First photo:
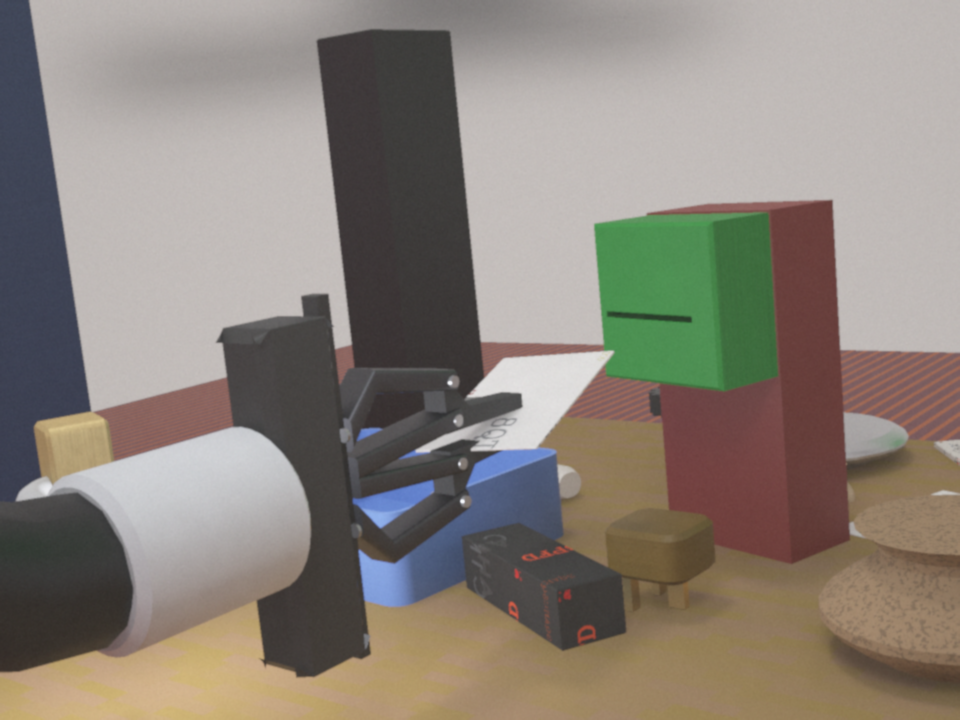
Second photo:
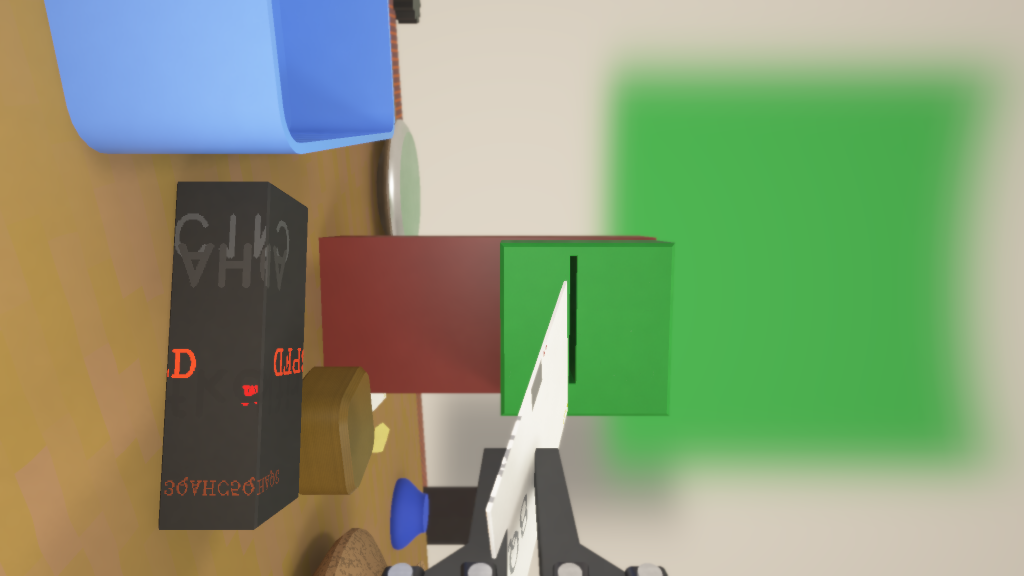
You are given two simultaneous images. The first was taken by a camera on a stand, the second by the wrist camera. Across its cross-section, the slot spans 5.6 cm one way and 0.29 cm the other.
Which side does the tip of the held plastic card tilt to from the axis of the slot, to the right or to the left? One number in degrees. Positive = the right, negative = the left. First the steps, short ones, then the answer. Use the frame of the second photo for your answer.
Tip at [566, 349]
50 mm back along its center line: [534, 463]
If it were straight, that would be at [585, 394]
The difference has a component of 48.4 px to the left
At about 3.9 px/mm, that's 48.4 / 3.9 = 12.4 mm
Its tail end leans asin(12.4 / 50) = 14° that way, so its tip points to the right
So: 14
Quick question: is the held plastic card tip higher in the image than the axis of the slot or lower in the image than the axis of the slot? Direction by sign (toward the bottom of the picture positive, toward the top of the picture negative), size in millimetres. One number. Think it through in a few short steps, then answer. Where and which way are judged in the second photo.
Tip at [566, 349], slot at [572, 320]
Gap along the axis ≈ 55.7 mm
Pushed straight in, it lands at [553, 320]
Its miss has a component of 0.2 px toward the bottom of the picture
Scale that way ≈ 2.28 px/mm
Offset = 0.2 / 2.28 = 0.1 mm
So: 0.1
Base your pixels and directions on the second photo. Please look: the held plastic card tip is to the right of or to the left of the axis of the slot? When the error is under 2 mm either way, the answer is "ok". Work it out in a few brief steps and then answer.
Tip at [566, 349], slot at [572, 320]
Gap along the axis ≈ 55.7 mm
Pushed straight in, it lands at [553, 320]
Its miss has a component of 19.1 px to the left
Scale that way ≈ 2.31 px/mm
Offset = 19.1 / 2.31 = 8.3 mm
So: Left
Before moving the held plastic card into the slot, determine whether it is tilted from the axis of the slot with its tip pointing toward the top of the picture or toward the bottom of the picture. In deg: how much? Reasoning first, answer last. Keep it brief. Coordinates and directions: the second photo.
Tip at [566, 349]
50 mm back along its center line: [534, 463]
If it were straight, that would be at [585, 394]
The difference has a component of 77.8 px toward the bottom of the picture
At about 3.75 px/mm, that's 77.8 / 3.75 = 20.7 mm
Its tail end leans asin(20.7 / 50) = 24° that way, so its tip points toward the top of the picture
So: 24 deg up
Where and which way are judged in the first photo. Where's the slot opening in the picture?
[647, 317]
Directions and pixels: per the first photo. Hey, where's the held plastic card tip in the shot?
[558, 355]
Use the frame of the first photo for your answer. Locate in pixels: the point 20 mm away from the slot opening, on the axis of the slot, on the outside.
[615, 323]
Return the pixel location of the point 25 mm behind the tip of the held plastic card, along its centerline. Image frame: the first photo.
[535, 380]
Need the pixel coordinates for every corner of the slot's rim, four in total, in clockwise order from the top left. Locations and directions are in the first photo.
[606, 311], [691, 316], [691, 323], [606, 317]
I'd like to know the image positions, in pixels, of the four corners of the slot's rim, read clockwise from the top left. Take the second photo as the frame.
[570, 256], [577, 256], [575, 383], [568, 383]
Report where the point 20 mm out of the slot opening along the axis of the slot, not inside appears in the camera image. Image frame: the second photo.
[578, 329]
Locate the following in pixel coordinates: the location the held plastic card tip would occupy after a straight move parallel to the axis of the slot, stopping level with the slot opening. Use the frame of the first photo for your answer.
[648, 334]
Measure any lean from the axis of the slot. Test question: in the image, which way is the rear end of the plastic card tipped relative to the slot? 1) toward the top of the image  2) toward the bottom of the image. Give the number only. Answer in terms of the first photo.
2
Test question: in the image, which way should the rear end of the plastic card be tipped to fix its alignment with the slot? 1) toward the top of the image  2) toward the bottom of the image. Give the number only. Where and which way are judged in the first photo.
1
